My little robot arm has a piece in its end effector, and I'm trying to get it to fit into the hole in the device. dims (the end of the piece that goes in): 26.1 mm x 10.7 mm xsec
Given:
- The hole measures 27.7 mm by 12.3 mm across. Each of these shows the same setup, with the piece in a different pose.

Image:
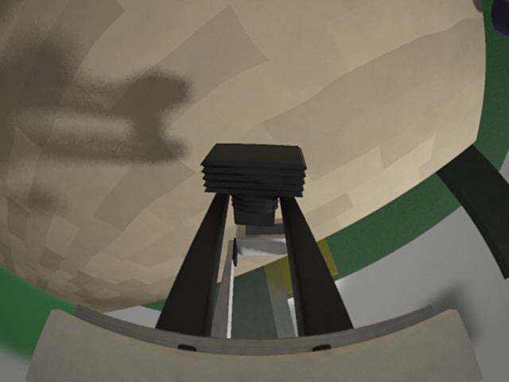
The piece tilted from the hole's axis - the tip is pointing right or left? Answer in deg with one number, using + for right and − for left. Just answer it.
-2
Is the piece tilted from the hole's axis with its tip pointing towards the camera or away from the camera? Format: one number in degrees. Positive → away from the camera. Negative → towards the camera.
5
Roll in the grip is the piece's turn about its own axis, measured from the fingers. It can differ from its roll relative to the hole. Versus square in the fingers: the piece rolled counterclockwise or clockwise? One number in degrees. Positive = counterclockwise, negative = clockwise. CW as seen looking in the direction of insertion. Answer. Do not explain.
-5
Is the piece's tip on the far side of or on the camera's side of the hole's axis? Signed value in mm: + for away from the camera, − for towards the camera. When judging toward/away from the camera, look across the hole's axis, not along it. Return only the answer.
-1
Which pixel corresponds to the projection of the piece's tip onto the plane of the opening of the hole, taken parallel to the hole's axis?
(255, 229)
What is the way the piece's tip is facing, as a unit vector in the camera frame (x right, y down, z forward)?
[0.00, 0.84, 0.55]

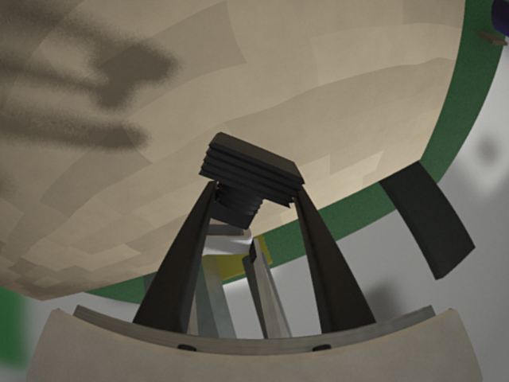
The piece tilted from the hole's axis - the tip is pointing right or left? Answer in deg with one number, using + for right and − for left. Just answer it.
-12
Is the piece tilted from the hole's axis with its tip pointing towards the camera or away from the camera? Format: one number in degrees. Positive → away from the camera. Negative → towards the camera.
-3
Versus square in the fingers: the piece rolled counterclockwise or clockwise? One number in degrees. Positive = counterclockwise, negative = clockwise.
1
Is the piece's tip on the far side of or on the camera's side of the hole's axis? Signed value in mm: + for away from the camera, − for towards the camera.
-7
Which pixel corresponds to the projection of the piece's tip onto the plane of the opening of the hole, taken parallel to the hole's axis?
(226, 237)
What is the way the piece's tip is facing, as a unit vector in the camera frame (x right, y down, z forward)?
[-0.40, 0.81, 0.43]

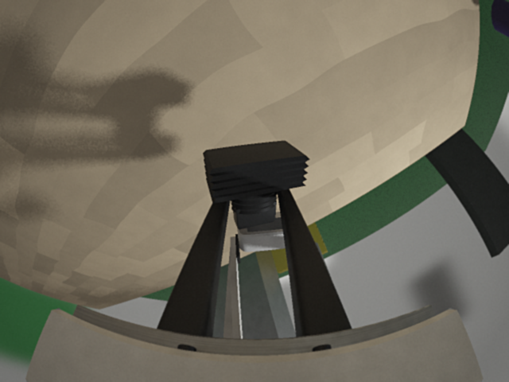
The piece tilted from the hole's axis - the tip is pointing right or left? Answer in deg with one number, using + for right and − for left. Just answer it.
-2
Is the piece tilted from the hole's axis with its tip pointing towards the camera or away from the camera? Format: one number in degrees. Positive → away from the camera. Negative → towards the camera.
0
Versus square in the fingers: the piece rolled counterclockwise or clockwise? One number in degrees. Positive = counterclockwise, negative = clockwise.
19
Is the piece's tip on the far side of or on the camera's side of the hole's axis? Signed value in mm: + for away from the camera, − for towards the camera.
-2
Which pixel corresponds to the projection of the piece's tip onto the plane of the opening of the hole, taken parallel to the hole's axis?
(254, 226)
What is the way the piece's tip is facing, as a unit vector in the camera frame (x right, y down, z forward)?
[0.00, 0.84, 0.55]
